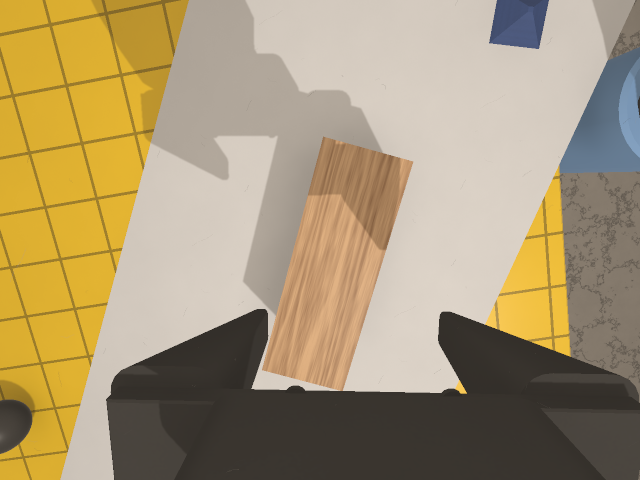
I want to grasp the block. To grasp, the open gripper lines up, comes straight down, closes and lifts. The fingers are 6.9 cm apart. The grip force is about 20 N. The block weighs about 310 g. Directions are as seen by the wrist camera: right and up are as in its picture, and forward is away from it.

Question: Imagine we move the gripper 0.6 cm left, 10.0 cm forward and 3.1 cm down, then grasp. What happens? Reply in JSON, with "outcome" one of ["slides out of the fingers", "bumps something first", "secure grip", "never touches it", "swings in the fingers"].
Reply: {"outcome": "bumps something first"}

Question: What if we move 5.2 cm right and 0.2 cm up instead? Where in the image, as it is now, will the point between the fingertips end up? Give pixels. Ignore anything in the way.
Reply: [481, 320]

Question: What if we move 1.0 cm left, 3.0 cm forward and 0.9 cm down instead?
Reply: [326, 330]
